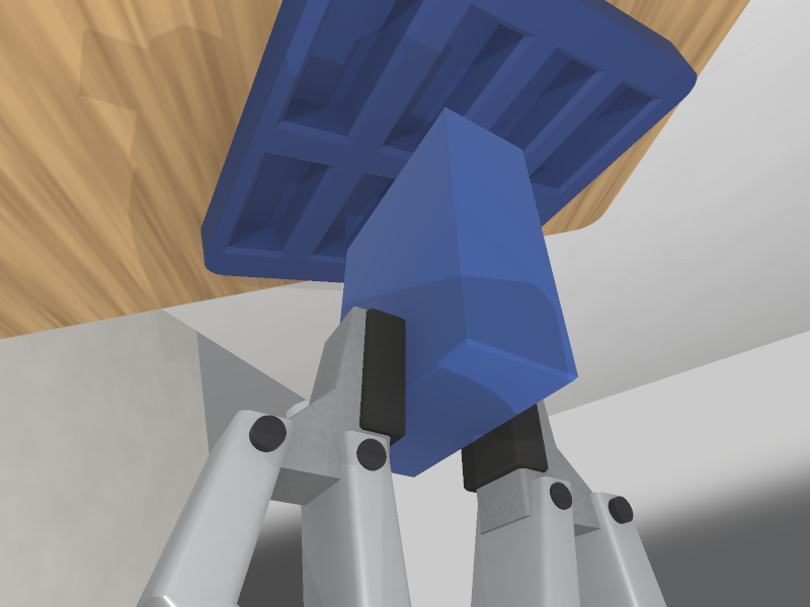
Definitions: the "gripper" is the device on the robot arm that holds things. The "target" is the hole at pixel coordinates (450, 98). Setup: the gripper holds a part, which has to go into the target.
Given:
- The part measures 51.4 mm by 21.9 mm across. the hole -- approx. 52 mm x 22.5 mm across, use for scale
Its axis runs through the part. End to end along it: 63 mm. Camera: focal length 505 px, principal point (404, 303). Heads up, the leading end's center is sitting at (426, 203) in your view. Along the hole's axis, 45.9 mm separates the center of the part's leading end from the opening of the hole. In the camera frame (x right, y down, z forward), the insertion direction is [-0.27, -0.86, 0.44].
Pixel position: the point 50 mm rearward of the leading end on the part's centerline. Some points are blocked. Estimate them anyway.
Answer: (432, 364)
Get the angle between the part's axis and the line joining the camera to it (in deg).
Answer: 40 degrees
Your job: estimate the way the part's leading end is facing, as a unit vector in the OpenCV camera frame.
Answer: [0.00, -0.78, 0.63]
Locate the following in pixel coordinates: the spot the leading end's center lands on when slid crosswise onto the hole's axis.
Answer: (499, 206)
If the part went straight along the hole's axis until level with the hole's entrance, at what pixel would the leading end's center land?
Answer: (382, 87)
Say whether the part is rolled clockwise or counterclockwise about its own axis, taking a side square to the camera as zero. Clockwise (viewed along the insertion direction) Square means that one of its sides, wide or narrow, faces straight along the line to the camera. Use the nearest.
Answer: Clockwise
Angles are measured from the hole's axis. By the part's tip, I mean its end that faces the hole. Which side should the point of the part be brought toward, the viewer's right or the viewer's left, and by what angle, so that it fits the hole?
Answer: The viewer's left, 11°
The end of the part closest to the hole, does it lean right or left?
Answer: It leans right.
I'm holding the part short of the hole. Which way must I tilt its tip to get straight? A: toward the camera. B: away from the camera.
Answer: A
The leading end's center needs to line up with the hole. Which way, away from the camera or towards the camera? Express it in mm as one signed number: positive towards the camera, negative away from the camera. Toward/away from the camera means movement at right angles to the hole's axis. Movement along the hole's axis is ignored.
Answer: -16.3
